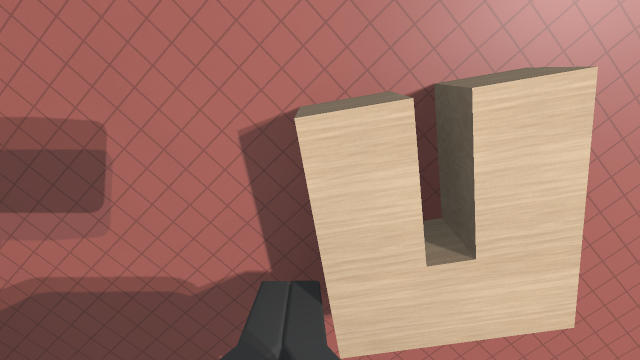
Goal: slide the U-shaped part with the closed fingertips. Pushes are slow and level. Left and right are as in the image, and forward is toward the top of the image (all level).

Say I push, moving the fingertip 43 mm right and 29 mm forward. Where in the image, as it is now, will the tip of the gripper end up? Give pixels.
(422, 220)

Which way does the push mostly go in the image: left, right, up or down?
right

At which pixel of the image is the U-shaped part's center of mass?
(433, 219)

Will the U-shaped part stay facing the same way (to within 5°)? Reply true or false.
true

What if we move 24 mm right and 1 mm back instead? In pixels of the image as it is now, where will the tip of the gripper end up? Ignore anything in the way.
(361, 301)
